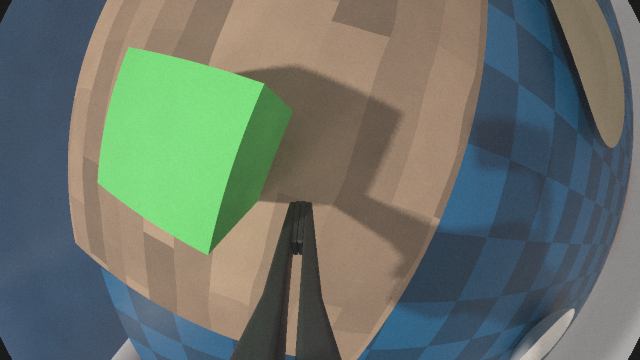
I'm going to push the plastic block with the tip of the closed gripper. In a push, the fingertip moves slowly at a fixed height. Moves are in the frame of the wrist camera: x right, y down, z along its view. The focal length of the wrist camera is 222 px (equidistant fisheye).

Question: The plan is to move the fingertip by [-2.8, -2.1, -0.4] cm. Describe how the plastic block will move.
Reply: It slides along with almost no turn.

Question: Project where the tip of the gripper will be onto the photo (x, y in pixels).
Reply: [238, 160]

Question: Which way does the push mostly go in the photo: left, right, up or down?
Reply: left

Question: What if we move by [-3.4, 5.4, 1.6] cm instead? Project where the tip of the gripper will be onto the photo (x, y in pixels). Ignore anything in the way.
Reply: [247, 294]

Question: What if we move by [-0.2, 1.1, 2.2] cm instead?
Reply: [301, 221]
